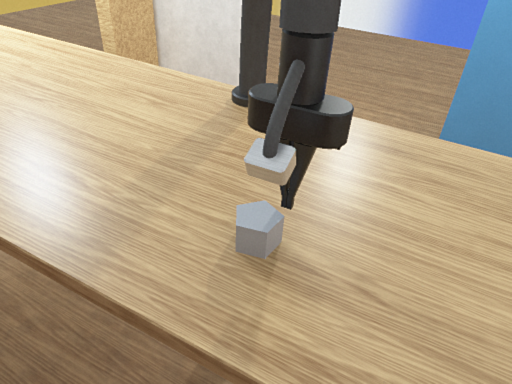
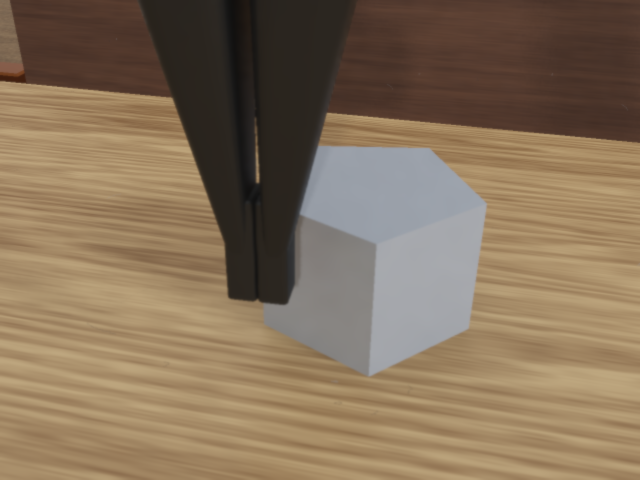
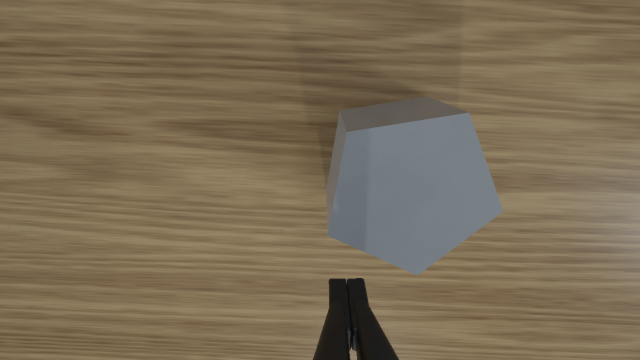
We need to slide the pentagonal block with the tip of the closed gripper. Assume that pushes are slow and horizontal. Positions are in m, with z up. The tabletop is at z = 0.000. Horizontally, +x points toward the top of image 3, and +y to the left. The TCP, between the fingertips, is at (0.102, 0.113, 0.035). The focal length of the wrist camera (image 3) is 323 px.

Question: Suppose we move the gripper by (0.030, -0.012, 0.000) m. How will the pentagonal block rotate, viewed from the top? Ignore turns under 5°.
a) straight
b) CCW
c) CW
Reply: a

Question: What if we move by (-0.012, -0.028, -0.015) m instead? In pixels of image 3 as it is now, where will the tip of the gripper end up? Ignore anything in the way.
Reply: (401, 286)

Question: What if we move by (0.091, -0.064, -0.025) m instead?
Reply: (508, 61)

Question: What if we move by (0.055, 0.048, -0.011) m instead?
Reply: (228, 156)

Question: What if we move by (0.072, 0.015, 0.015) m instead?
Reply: (308, 127)

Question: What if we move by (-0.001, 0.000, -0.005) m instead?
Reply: (345, 282)

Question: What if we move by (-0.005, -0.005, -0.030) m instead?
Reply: (351, 256)
